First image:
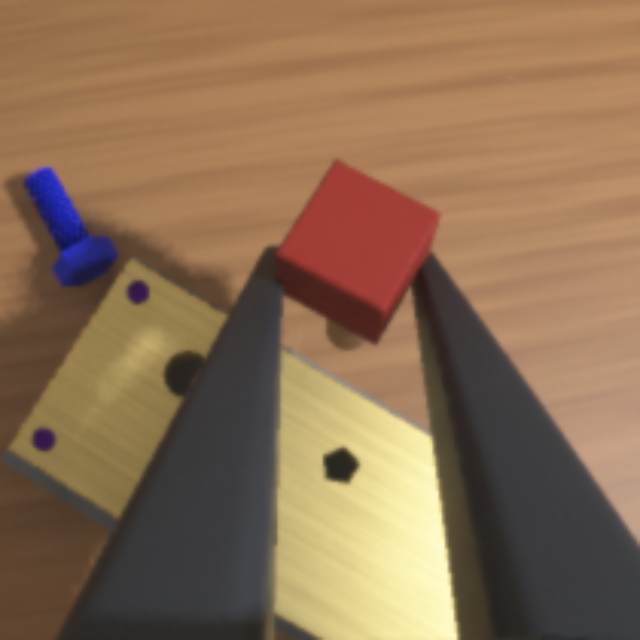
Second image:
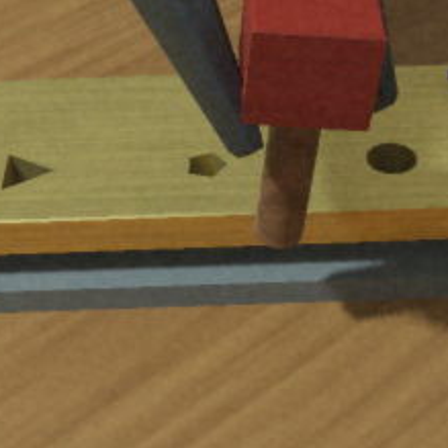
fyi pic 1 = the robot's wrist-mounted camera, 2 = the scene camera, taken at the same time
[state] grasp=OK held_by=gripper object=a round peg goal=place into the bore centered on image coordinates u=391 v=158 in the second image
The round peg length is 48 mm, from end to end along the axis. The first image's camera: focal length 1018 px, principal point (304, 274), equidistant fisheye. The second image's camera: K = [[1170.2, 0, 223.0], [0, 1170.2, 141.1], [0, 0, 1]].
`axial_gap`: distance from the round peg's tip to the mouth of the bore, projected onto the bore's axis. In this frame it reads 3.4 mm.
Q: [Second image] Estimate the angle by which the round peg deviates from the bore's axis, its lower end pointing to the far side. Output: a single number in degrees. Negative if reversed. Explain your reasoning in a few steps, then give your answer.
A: Lower end at (278, 231)
30 mm back along its center line: (300, 94)
If it were straight, that would be at (277, 87)
The difference has a component of 5.0 px to the near side
At about 3.62 px/mm, that's 5.0 / 3.62 = 1.4 mm
Its tail end leans asin(1.4 / 30) = 3° that way, so its lower end points to the far side
Final answer: 3

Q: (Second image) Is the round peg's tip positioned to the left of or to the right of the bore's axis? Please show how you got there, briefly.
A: Lower end at (278, 231), bore at (391, 158)
Gap along the axis ≈ 3.4 mm
Pushed straight in, it lands at (278, 245)
Its miss has a component of 109.7 px left
Scale that way ≈ 5.5 px/mm
Offset = 109.7 / 5.5 = 19.9 mm
Final answer: left

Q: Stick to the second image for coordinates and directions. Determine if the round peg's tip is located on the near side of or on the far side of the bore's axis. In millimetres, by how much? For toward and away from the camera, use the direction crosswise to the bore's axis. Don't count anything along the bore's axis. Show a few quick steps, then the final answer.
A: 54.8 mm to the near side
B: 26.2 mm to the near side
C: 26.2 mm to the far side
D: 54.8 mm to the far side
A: Lower end at (278, 231), bore at (391, 158)
Gap along the axis ≈ 3.4 mm
Pushed straight in, it lands at (278, 245)
Its miss has a component of 91.6 px to the near side
Scale that way ≈ 3.5 px/mm
Offset = 91.6 / 3.5 = 26.2 mm
Final answer: B

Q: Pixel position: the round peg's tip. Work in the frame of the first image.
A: (347, 330)

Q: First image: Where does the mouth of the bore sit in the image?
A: (187, 374)

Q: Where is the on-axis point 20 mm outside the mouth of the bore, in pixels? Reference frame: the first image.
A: (183, 356)

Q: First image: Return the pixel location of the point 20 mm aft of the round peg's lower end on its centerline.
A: (351, 295)

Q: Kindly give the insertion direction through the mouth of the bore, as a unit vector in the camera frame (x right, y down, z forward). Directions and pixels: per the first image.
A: [-0.07, 0.26, 0.96]

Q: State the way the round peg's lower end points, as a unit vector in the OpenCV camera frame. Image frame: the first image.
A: [0.00, 0.37, 0.93]

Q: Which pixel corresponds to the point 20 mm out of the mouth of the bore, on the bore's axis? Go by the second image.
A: (397, 70)

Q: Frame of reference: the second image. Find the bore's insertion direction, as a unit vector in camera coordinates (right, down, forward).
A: [0.03, 0.80, 0.60]

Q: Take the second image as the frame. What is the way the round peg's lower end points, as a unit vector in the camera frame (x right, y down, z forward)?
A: [-0.08, 0.76, 0.64]

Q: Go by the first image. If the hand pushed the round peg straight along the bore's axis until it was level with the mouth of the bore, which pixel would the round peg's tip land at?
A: (345, 333)

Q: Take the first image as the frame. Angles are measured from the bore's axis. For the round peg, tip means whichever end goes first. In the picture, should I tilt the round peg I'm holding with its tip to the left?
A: Yes

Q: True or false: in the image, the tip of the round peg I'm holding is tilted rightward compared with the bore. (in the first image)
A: True
